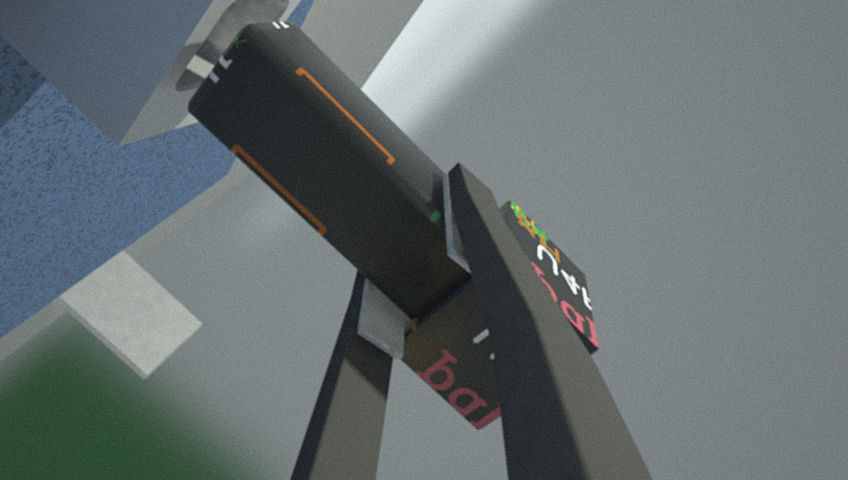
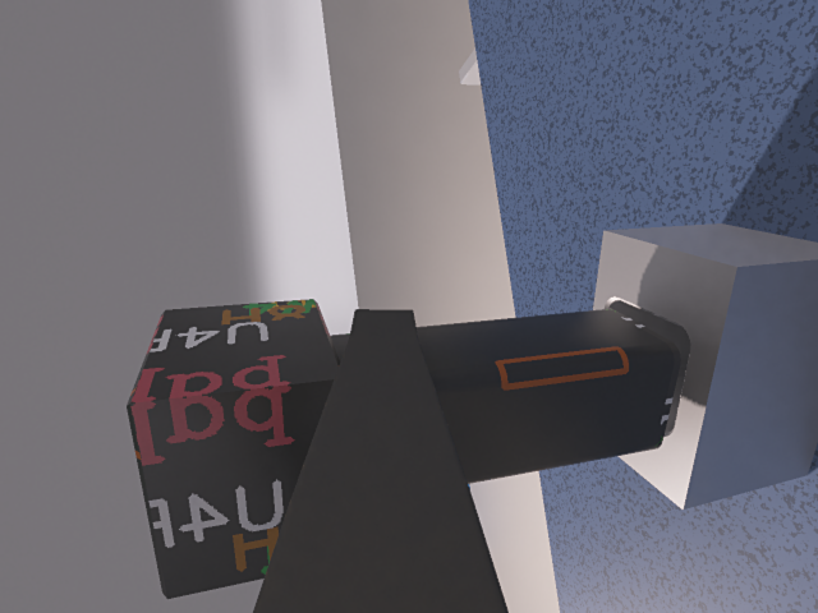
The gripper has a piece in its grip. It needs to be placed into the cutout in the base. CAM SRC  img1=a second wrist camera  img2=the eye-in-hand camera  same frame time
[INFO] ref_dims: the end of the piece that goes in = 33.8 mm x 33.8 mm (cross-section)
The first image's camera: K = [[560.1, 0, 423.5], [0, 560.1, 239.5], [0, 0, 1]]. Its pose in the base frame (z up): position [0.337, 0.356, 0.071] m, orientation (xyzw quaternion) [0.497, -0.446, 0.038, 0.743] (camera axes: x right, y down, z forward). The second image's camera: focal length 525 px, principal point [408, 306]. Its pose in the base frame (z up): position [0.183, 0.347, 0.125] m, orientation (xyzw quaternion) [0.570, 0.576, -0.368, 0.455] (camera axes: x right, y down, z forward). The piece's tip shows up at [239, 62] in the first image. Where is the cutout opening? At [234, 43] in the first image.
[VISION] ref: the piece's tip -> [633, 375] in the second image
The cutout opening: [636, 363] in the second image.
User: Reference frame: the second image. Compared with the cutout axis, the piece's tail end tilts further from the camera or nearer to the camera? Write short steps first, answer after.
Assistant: Tip at [633, 375]
50 mm back along its center line: [481, 396]
If it were straight, that would be at [484, 400]
The difference has a component of 3.0 px further from the camera
At about 1.55 px/mm, that's 3.0 / 1.55 = 1.9 mm
Its tail end leans asin(1.9 / 50) = 2° that way, so its tip points nearer to the camera
=> Further

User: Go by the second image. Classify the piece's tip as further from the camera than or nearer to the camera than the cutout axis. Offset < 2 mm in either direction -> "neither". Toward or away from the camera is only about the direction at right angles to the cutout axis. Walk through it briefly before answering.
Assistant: The second image: tip at [633, 375], cutout at [636, 363]
The first image: tip at [239, 62], cutout at [234, 43]
Let g be the gap along the axis, d the offset away from the second image's camera, and s the offset downward in the second image
s ≈ 3.3 mm
In the second image it looks 1.6 mm out along the axis: 0.76 g + 0.65 d - 0.01 s = 1.6
In the first image it looks -2.9 mm across the axis (right is positive): 0.83 d + 0.56 s = -2.9
Solving: g = 7.0 mm, d = -5.7 mm
=> Nearer

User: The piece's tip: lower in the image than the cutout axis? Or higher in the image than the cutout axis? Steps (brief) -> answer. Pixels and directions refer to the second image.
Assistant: Tip at [633, 375], cutout at [636, 363]
Gap along the axis ≈ 7.0 mm
Pushed straight in, it lands at [652, 372]
Its miss has a component of 10.8 px toward the bottom of the picture
Scale that way ≈ 3.27 px/mm
Offset = 10.8 / 3.27 = 3.3 mm
=> Lower

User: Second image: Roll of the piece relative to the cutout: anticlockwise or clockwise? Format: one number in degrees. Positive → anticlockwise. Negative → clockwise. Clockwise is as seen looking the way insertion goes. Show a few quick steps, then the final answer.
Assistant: Across its tip, its midline runs from [624, 419] to [643, 327]
Matched to the cutout, that would run from [626, 420] to [641, 326]
So it's rolled about 2° clockwise
=> -2

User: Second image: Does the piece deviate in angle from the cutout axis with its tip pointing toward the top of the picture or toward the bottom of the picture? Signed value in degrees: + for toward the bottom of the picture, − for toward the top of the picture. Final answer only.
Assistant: 1

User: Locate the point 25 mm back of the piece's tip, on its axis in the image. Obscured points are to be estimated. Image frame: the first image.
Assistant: [301, 122]

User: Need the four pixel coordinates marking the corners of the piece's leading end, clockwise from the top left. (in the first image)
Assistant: [244, 24], [291, 20], [236, 92], [183, 108]

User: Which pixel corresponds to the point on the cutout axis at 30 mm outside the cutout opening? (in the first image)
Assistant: [304, 114]

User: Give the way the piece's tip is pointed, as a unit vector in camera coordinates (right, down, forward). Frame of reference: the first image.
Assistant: [-0.71, -0.69, -0.15]

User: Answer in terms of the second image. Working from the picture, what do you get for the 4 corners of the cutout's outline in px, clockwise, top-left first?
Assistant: [607, 296], [691, 332], [669, 440], [594, 388]

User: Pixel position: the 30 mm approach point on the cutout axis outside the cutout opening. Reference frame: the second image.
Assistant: [555, 376]

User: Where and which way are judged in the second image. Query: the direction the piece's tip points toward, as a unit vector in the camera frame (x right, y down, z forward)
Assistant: [0.96, -0.08, 0.27]

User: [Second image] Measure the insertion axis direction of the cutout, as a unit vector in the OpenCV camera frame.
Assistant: [0.94, -0.09, 0.31]

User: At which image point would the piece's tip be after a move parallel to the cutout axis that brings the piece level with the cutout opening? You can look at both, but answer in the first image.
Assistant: [222, 45]

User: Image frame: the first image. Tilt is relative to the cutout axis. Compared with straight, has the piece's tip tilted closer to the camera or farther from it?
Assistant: Closer to the camera.

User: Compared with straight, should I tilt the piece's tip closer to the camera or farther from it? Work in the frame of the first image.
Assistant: Farther from the camera.

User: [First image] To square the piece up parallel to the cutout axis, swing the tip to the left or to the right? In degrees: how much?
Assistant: 1 degree right
